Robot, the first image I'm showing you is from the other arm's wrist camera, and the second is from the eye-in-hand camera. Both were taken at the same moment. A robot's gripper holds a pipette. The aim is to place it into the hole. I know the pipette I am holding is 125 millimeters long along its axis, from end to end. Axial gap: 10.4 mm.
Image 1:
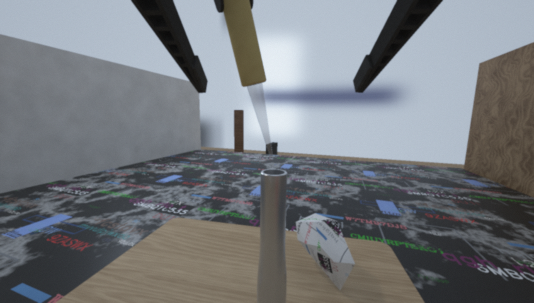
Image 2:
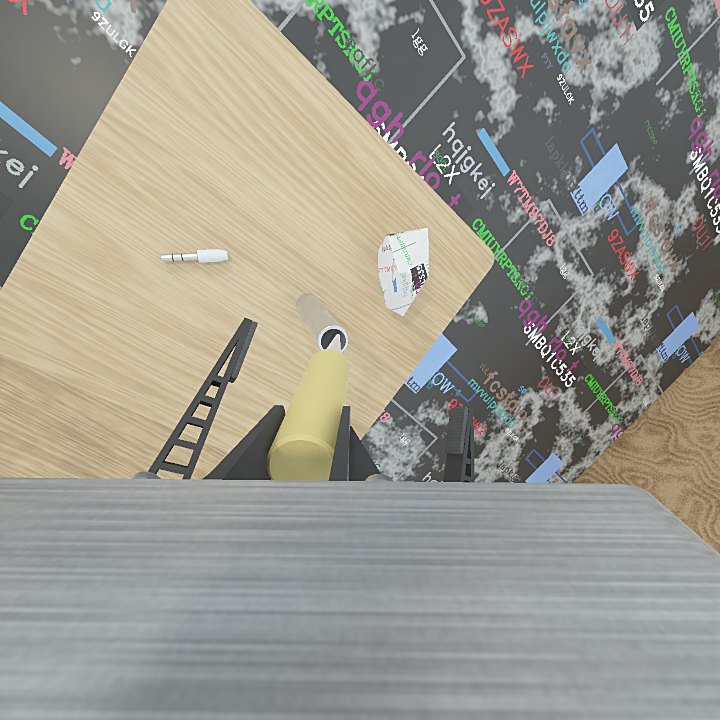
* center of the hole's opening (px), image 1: [273, 172]
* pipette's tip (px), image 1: [271, 156]
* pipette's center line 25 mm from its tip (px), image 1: [264, 125]
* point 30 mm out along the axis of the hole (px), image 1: [274, 131]
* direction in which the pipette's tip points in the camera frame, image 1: [0.22, 0.94, 0.26]
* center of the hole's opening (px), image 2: [333, 341]
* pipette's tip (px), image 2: [337, 335]
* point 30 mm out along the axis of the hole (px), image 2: [343, 355]
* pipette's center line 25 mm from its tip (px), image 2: [334, 348]
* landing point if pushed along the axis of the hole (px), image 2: [334, 331]
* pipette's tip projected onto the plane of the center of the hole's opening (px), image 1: [271, 170]
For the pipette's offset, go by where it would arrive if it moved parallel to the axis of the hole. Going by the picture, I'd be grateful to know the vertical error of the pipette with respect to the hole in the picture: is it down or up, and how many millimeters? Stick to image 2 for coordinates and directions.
Up, 6.2 mm
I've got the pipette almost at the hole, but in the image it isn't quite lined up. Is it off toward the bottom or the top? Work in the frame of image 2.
top
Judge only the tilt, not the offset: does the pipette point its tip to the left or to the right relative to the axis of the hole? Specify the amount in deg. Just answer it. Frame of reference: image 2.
15 degrees right
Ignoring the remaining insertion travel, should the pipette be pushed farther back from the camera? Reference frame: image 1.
No.
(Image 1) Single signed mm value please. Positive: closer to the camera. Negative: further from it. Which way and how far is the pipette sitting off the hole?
-5.9
